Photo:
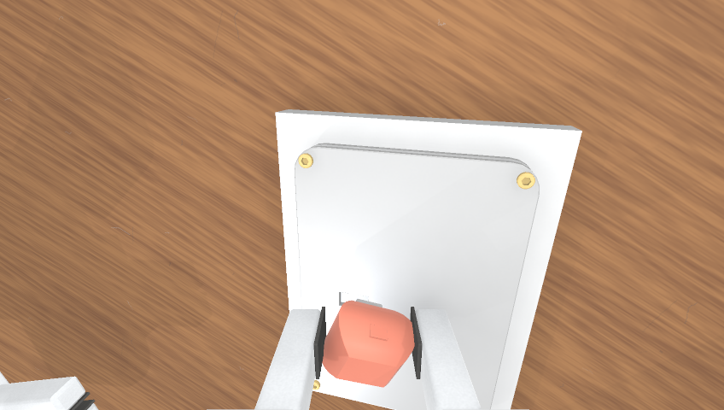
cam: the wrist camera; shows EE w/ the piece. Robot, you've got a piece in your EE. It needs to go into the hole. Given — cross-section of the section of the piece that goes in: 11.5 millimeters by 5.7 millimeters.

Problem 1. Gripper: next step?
Tilt the piece's rear end 17 degrees left and 9 degrees towards the camera, pivoting on its tip. Twist it 20 degrees counterclockwise, as seen from its rear end. Move the piece 6 mm left and 4 mm away from the camera. Then slide it straight in.
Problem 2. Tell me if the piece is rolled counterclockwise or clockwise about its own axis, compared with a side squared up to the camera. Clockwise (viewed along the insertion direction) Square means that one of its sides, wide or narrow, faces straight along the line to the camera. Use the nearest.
Clockwise
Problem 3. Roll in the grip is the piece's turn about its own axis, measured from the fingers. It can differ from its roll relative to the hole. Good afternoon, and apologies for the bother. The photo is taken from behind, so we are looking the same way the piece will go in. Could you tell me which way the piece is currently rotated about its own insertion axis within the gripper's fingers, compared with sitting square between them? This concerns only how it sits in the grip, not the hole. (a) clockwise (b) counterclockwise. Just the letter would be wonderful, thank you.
a
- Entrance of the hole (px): [353, 301]
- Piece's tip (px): [367, 305]
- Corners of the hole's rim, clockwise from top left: [339, 292], [368, 296], [367, 310], [339, 305]
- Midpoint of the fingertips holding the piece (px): [367, 322]
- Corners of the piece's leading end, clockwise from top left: [357, 298], [381, 304], [376, 311], [353, 306]
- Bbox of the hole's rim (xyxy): [339, 292, 368, 310]
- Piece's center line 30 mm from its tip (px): [367, 372]
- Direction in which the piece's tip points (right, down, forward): [0.00, -0.59, 0.81]
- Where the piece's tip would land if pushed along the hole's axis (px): [369, 300]
